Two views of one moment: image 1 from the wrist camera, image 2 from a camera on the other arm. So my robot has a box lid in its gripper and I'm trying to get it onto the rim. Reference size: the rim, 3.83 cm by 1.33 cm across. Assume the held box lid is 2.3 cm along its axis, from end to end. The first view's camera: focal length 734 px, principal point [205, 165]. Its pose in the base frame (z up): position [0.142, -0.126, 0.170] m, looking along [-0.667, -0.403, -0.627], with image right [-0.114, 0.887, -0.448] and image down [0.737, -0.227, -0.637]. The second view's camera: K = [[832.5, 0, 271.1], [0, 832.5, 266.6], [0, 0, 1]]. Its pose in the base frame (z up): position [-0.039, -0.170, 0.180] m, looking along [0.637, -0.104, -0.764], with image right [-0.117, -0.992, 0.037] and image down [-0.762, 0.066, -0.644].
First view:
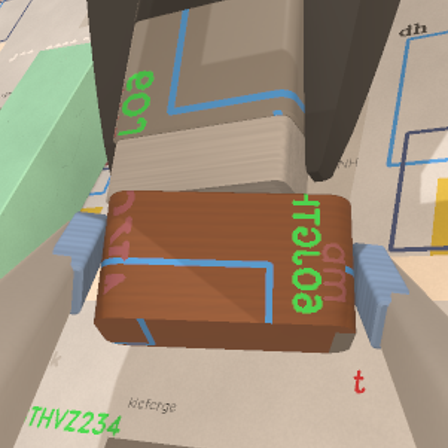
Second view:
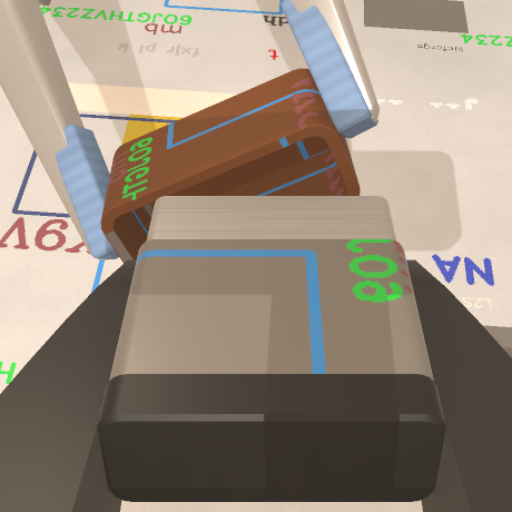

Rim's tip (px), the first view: [203, 204]
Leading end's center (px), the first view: [229, 212]
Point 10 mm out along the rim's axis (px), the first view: [197, 253]
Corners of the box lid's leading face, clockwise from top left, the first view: [105, 188], [353, 194], [343, 234], [122, 228]
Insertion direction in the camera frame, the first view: [0.11, -0.89, 0.44]
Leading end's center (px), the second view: [230, 210]
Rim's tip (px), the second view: [271, 230]
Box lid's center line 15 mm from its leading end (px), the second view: [228, 167]
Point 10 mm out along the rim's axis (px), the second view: [271, 199]
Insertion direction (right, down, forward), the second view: [0.00, 0.58, -0.81]
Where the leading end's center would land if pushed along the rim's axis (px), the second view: [229, 220]
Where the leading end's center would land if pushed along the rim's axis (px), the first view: [231, 196]

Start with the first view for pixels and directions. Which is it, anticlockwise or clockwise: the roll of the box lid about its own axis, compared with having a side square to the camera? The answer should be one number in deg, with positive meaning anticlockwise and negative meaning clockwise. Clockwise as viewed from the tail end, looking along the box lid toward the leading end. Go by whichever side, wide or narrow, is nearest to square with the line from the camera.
+3

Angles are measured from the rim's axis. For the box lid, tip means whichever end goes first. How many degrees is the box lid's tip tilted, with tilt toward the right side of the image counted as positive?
-3°

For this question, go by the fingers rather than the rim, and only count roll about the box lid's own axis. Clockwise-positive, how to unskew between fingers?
+7°

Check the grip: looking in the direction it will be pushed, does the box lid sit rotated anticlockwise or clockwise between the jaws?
It sits rotated anticlockwise between the jaws.

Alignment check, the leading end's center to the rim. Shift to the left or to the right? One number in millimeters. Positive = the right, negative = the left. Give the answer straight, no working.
-5.2

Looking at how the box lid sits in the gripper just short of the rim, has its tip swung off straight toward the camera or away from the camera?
Its tip has swung 2° away from the camera.

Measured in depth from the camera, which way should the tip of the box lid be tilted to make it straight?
Toward the camera

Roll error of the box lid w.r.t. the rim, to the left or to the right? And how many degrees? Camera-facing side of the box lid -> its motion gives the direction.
23 degrees right

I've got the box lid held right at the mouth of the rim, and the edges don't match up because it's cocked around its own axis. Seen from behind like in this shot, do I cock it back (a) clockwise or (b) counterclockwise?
b

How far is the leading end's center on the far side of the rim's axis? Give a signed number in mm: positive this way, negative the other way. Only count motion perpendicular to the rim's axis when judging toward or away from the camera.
-5.1

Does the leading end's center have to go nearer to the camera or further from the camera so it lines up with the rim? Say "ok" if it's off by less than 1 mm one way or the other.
Further

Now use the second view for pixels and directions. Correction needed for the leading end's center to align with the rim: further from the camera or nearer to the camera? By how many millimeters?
1.6 mm further

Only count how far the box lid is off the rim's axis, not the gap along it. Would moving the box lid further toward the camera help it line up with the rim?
No

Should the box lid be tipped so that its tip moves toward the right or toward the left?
Its tip should move toward the left.
